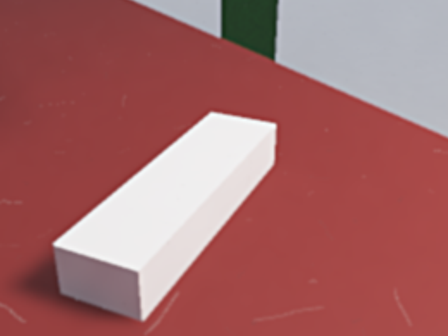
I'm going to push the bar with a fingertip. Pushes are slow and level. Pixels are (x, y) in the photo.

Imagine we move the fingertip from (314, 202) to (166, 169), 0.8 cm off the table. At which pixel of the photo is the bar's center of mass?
(184, 196)

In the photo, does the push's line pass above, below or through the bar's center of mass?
Above it

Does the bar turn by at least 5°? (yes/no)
yes
